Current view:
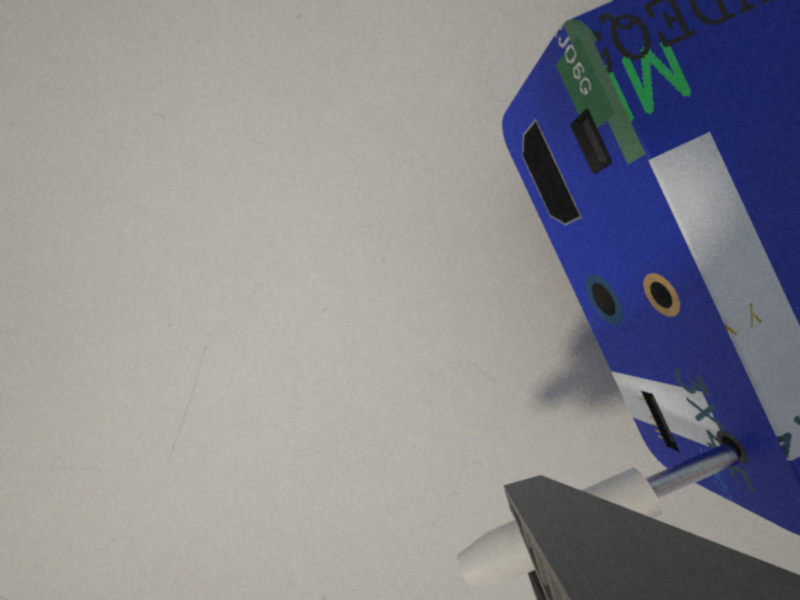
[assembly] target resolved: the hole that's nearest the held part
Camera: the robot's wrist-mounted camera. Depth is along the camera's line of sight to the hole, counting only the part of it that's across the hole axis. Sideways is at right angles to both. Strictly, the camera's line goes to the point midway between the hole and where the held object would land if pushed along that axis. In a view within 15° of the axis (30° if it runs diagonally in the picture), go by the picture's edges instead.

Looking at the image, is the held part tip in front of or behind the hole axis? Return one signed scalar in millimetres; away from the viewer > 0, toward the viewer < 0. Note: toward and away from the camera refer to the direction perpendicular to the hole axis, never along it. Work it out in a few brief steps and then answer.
Tip at x=733, y=452, hole at x=731, y=446
Gap along the axis ≈ 1.5 mm
Pushed straight in, it lands at x=740, y=449
Its miss has a component of 5.2 px toward the viewer
Scale that way ≈ 2.6 px/mm
Offset = 5.2 / 2.6 = 2.0 mm
Answer: -2.0
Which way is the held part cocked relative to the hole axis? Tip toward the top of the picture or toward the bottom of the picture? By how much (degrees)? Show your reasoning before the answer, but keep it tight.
Tip at x=733, y=452
50 mm back along its center line: x=497, y=555
If it were straight, that would be at x=503, y=571
The difference has a component of 17.2 px toward the top of the picture
At about 6.04 px/mm, that's 17.2 / 6.04 = 2.8 mm
Its back end leans asin(2.8 / 50) = 3° that way, so its tip points toward the bottom of the picture
Answer: 3° down
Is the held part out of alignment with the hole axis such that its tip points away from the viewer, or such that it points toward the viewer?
Toward
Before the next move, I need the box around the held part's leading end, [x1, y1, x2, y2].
[727, 445, 739, 459]
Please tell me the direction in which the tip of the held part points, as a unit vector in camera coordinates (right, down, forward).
[0.90, -0.43, -0.05]
